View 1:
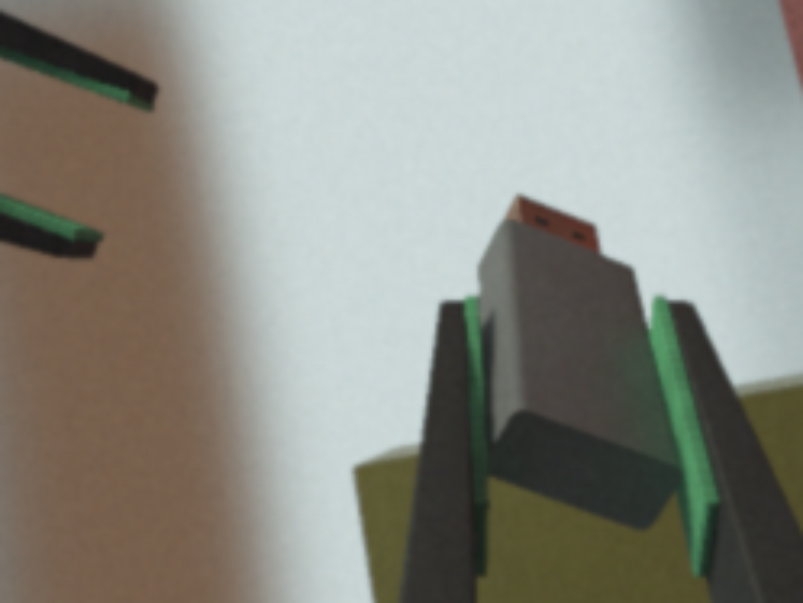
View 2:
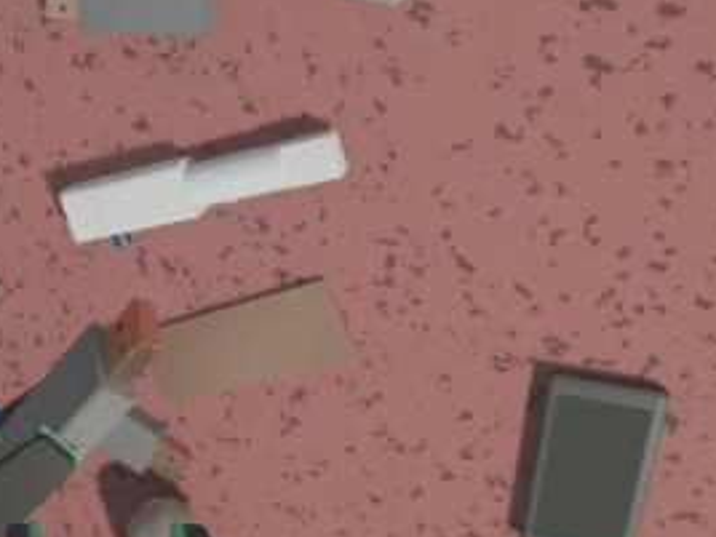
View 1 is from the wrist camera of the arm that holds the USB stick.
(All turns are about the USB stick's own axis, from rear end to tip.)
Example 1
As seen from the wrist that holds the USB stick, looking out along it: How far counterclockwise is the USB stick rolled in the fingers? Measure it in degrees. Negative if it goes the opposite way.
-23
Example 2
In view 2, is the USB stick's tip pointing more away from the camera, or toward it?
toward
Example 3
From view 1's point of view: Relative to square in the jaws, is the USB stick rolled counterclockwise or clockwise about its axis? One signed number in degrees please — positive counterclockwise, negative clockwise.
-23
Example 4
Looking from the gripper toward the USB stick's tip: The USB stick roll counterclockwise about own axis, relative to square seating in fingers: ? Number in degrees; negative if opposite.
-23
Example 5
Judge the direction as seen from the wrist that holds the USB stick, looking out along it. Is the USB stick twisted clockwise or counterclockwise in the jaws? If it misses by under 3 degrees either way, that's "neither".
clockwise
